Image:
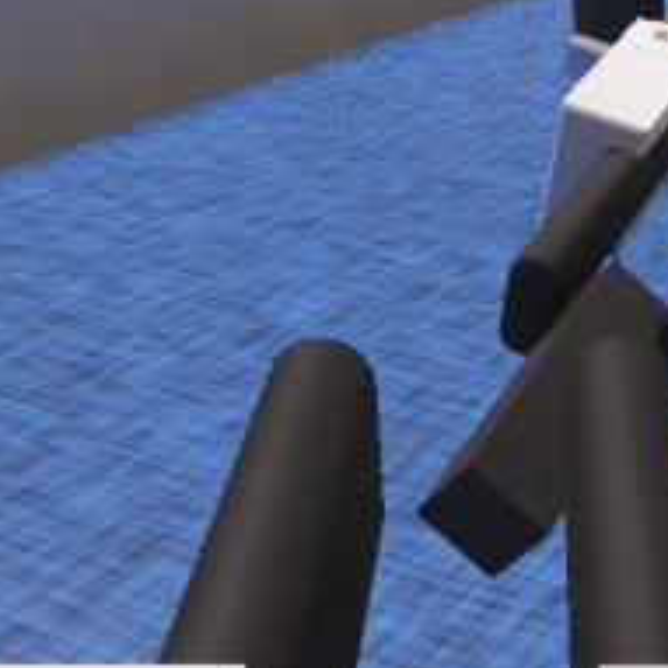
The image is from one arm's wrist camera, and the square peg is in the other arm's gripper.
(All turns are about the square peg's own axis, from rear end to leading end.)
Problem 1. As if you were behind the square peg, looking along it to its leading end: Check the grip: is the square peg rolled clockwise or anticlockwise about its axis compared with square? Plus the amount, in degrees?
Anticlockwise, 27 deg

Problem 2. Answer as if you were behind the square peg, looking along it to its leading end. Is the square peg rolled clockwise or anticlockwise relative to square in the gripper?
Anticlockwise

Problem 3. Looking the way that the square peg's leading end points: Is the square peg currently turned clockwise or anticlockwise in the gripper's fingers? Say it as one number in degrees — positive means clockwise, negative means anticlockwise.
-27

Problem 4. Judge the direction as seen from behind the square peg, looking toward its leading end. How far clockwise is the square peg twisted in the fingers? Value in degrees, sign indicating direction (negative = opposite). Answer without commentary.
-27
